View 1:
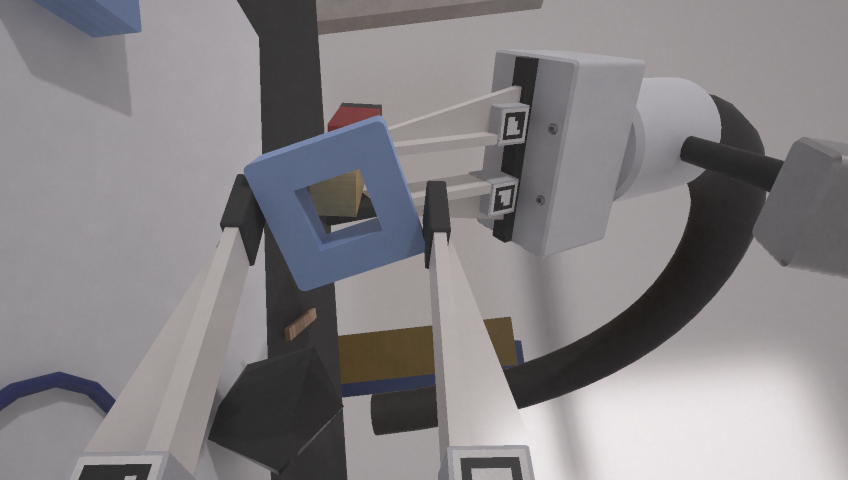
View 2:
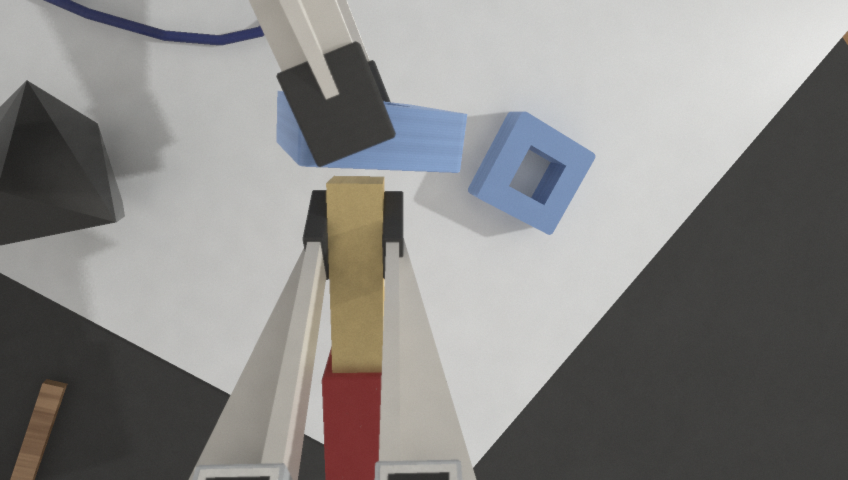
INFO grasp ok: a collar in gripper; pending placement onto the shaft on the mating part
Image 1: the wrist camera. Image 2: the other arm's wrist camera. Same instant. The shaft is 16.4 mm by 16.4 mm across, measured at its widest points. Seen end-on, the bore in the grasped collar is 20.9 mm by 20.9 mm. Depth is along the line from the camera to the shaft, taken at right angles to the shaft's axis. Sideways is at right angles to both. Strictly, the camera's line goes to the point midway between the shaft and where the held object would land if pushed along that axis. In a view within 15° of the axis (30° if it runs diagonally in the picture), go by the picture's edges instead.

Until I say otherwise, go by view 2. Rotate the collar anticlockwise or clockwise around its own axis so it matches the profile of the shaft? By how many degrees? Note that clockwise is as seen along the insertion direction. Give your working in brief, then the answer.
Across its leading end, its midline runs from (285, 152) to (429, 160)
Matched to the shaft, that would run from (286, 148) to (436, 164)
So it's rolled about 21° anticlockwise
Answer: 21° clockwise
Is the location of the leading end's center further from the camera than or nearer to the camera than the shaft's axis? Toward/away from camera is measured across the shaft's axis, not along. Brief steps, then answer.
View 2: leading end at (362, 156), shaft at (356, 179)
View 1: leading end at (343, 197), shaft at (333, 194)
Let g be the gap along the axis, d the offset away from view 2's camera, and s the offset to the right in view 2
s ≈ 1.7 mm
In view 2 it looks 6.7 mm out along the axis: 0.99 g + 0.14 d = 6.7
In view 1 it looks 3.6 mm across the axis (right is positive): -0.89 d - 0.45 s = 3.6
Solving: g = 7.5 mm, d = -4.9 mm
Answer: nearer
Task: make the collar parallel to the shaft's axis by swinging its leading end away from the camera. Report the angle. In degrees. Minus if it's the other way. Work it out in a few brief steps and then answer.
If it were straight, the collar would be seen about 85° from end-on
It's seen about 82° from end-on
Its back end leans 85 - 82 = 3° nearer to the camera, so its leading end points further from the camera
Answer: -3
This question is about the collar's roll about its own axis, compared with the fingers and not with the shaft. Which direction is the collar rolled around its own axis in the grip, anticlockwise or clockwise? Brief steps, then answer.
Across its leading end, its midline runs from (285, 152) to (429, 160)
Square in the fingers, that would run from (286, 148) to (436, 164)
So it's rolled about 21° anticlockwise
Answer: anticlockwise
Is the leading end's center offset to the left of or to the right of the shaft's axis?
right
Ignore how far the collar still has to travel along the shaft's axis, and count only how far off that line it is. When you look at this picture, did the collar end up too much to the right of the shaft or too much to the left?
right
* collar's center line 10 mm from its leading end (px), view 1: (340, 205)
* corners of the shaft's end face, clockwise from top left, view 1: (308, 171), (356, 173), (356, 216), (310, 215)
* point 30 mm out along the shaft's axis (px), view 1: (318, 230)
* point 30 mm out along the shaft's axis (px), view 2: (355, 77)
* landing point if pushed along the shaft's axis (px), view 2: (362, 182)
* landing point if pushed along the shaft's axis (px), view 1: (346, 189)
